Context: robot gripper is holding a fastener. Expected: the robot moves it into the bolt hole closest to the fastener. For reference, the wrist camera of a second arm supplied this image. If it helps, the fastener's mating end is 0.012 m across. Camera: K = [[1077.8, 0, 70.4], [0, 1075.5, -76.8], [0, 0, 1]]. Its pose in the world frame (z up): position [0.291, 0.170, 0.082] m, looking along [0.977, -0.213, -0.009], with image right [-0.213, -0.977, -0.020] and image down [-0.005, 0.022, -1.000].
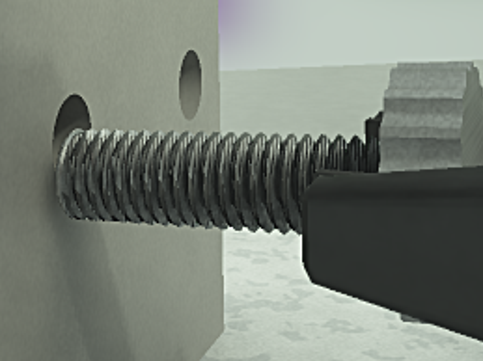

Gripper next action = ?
Swing the fastener's back end 2 degrees down in the image and 2 degrees farther from the camera, pivoting on its tip. Shift the fastener 4 mm up in the image and 2 mm farther from the camera. Then slide it straight in.
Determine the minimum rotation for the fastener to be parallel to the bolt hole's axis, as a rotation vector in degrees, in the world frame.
[2, -2, 1]
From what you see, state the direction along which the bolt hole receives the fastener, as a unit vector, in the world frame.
[0.61, 0.79, 0.00]
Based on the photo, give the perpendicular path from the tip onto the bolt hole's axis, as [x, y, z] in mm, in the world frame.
[2.5, -1.9, 3.7]
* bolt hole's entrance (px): x=72, y=140
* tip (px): x=74, y=173
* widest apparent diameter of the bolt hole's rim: 93 px
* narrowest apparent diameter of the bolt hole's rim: 38 px
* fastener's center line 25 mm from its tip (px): x=258, y=182
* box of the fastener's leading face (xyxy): [54, 129, 93, 218]
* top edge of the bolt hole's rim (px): x=76, y=94
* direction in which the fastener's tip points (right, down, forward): [-0.89, 0.06, 0.45]
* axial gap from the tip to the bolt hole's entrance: 2 mm
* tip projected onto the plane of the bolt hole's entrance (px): x=63, y=172
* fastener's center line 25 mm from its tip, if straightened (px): x=260, y=190
